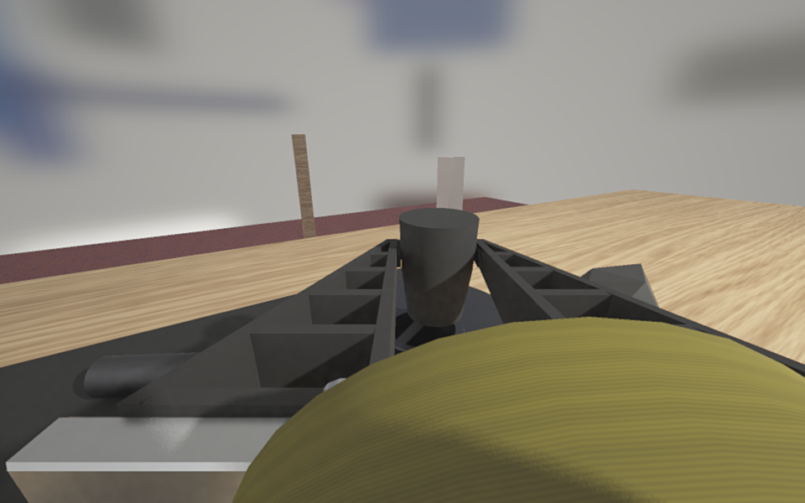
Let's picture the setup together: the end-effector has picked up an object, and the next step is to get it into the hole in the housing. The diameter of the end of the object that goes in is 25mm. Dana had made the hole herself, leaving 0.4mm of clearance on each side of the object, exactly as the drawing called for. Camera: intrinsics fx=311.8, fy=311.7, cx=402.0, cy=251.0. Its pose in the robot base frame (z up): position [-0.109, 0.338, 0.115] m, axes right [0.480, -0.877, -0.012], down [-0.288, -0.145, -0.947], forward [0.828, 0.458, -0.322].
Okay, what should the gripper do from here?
Swing the object's upper end 2 degrees farther from the camera, pivoting on its lower end. Shift the object 4.6 mm left and 1.2 mm farther from the camera. Then slide it straight in.

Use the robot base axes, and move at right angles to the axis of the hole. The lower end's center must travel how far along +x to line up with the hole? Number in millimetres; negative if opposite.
-0.8

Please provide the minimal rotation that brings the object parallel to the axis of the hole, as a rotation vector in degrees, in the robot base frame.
[-2, 2, 0]
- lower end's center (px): [434, 311]
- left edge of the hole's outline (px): [389, 325]
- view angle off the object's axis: 58 degrees
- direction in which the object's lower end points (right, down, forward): [0.00, 0.93, 0.36]
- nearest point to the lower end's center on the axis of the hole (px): [422, 309]
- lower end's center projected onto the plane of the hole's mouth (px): [434, 329]
